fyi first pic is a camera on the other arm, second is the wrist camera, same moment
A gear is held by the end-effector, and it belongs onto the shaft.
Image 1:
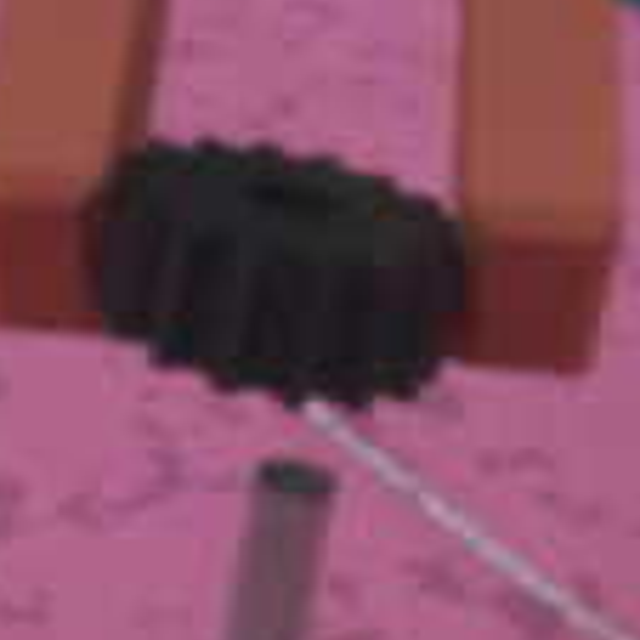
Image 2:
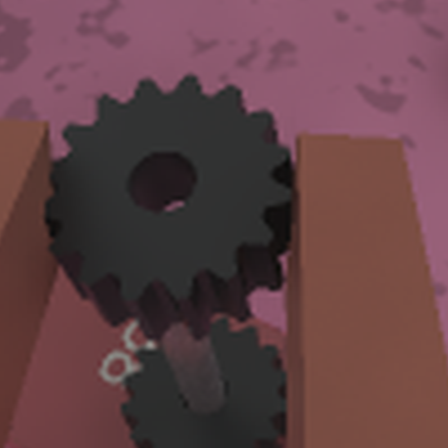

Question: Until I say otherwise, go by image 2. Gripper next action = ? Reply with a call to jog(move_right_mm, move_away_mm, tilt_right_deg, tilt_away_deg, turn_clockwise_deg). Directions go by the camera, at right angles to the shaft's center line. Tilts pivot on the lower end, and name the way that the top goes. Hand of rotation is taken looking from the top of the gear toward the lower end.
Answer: jog(-4.2, 2.7, 3, 2, 0)
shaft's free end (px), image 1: x=295, y=478
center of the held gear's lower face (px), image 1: x=263, y=331
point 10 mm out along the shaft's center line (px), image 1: x=318, y=371
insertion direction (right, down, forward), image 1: [-0.13, 0.92, 0.38]
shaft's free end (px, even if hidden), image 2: x=159, y=270
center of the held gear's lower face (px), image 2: x=181, y=230
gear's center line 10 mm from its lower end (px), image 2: x=164, y=188
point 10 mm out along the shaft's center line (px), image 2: x=145, y=232
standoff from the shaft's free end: 12 mm
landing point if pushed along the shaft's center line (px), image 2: x=196, y=277
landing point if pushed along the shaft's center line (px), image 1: x=238, y=461
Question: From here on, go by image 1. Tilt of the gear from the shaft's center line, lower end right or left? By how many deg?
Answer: 2 degrees left
